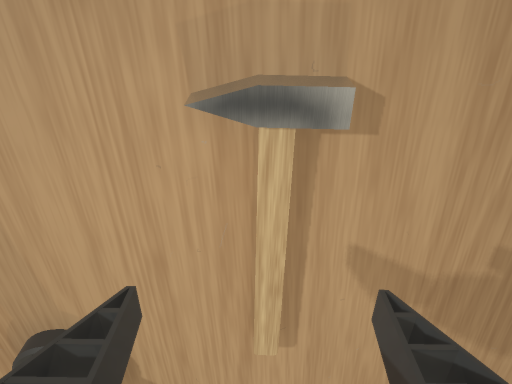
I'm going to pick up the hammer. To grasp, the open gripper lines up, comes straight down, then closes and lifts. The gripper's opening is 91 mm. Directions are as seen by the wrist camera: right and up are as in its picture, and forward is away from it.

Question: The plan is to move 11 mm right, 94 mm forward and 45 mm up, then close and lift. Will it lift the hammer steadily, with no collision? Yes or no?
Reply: Yes

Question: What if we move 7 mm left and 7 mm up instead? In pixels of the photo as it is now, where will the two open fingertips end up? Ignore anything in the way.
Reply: (121, 284) and (357, 287)

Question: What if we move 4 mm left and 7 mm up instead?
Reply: (128, 284) and (363, 288)

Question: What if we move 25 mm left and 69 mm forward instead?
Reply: (134, 265) and (292, 267)
